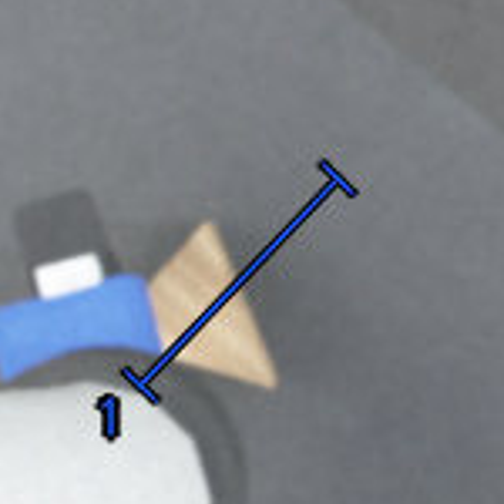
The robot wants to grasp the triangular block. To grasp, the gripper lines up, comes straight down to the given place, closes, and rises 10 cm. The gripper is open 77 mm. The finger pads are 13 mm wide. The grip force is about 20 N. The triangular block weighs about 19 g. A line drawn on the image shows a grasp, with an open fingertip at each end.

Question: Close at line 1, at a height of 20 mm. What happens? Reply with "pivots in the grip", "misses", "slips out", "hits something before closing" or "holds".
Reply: holds
